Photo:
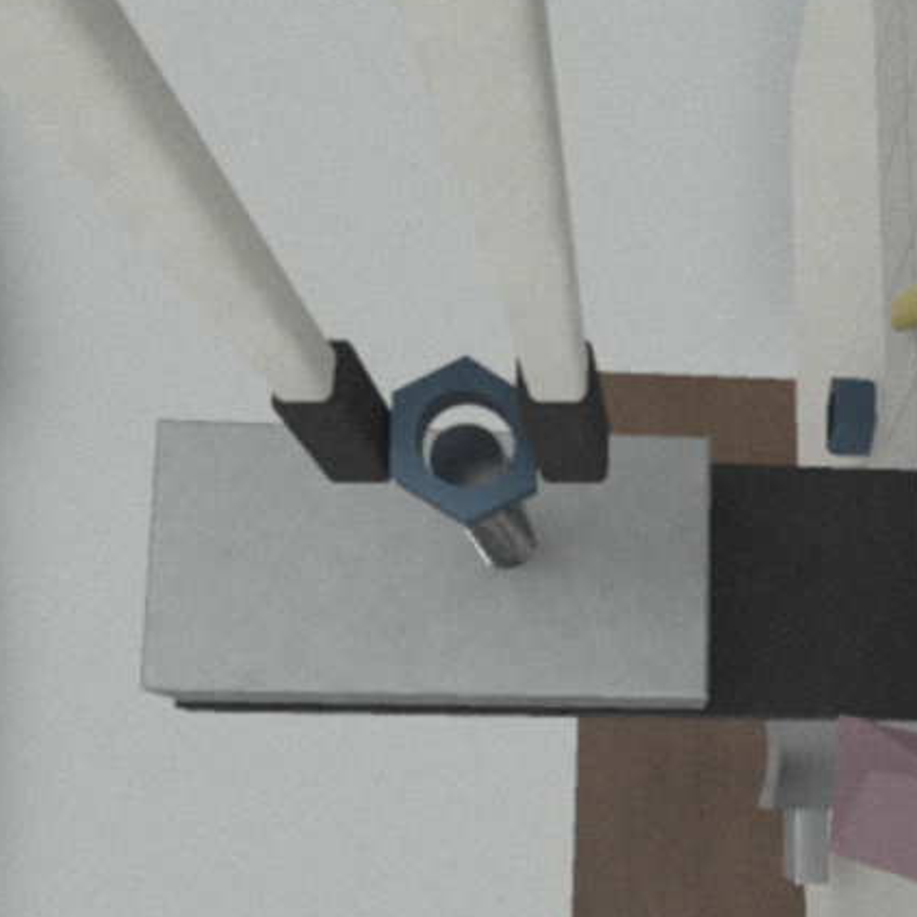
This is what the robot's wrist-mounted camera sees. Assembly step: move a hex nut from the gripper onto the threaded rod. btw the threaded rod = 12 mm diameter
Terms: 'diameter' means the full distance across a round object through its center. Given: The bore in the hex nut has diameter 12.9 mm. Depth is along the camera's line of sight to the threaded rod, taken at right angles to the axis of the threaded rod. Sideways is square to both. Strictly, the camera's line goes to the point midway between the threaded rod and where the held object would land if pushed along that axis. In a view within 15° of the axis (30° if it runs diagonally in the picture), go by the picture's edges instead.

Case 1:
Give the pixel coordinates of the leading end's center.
[470, 451]

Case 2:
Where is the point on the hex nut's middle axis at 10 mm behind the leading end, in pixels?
[465, 439]

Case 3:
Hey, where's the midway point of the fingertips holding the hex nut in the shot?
[469, 451]

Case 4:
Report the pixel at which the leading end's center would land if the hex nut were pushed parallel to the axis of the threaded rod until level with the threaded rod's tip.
[475, 462]

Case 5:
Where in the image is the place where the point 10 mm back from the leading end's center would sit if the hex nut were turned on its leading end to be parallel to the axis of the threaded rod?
[458, 425]

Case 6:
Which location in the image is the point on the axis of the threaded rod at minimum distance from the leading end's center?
[461, 447]

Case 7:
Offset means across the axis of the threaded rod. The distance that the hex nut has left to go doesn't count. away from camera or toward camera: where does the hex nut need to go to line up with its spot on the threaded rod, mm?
away from camera, 1 mm

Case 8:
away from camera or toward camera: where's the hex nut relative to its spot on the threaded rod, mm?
toward camera, 1 mm

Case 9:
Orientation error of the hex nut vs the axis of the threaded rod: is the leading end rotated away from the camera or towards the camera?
away

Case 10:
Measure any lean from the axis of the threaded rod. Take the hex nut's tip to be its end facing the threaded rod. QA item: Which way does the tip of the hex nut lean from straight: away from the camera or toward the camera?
The tip leans 12° away from the camera.

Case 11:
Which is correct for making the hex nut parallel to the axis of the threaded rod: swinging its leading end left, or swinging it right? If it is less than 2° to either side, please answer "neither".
neither
